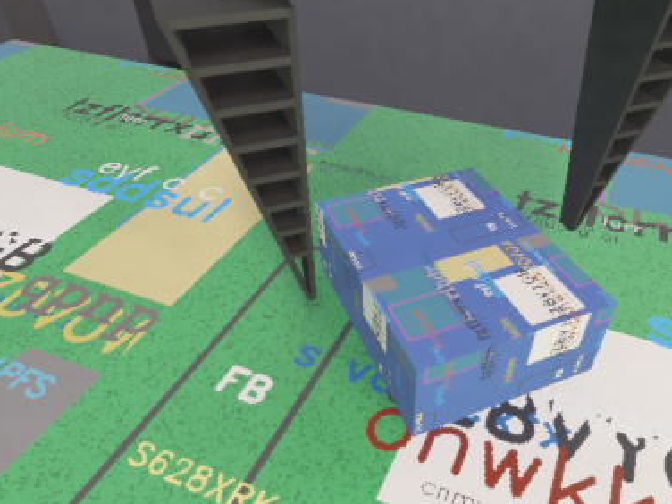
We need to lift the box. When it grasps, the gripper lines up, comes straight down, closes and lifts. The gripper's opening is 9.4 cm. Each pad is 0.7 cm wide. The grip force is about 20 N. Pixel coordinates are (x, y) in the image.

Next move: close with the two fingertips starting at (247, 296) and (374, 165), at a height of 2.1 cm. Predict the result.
It slips out as the fingers close.
